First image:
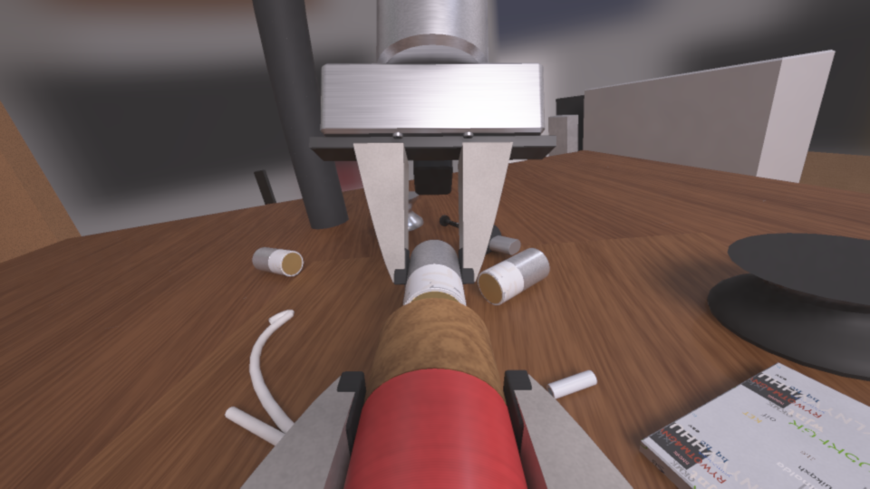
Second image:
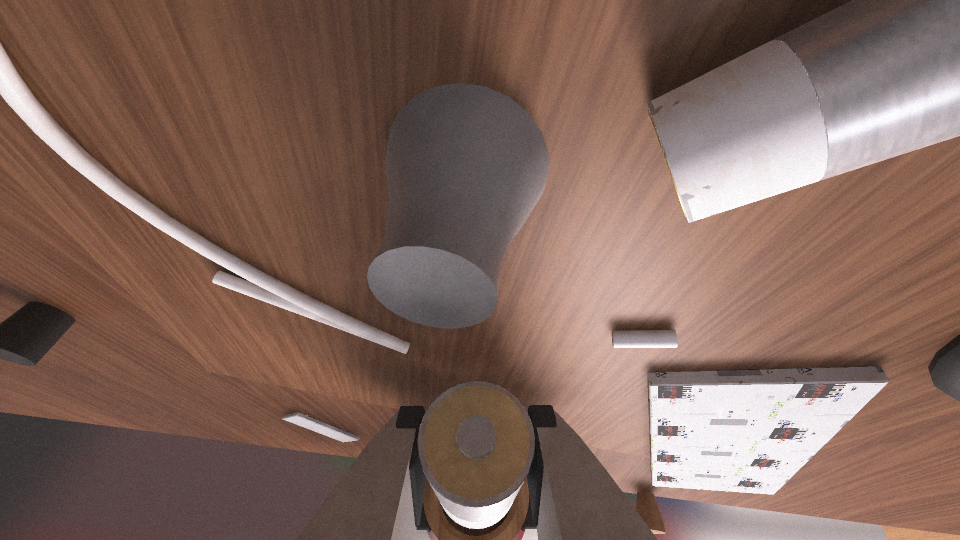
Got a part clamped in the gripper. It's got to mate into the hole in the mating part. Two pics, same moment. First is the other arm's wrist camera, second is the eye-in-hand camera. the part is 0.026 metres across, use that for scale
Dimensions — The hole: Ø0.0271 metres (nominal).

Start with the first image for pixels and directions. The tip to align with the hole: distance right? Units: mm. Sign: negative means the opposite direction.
0
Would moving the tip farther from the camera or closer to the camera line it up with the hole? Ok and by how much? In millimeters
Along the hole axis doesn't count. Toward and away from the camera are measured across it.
0 mm
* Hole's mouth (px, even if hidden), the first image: (434, 345)
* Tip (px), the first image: (434, 316)
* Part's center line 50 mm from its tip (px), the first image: (433, 261)
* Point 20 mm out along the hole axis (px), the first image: (434, 312)
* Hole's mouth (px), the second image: (476, 489)
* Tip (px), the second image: (476, 480)
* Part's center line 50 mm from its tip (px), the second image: (476, 437)
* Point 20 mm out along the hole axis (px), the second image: (476, 478)
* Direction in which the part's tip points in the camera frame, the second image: [0.00, 0.64, 0.77]
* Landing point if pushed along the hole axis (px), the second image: (476, 489)
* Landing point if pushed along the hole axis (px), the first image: (435, 345)
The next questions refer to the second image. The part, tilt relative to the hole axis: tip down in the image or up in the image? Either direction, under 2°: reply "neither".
neither
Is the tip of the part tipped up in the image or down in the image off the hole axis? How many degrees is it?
0°
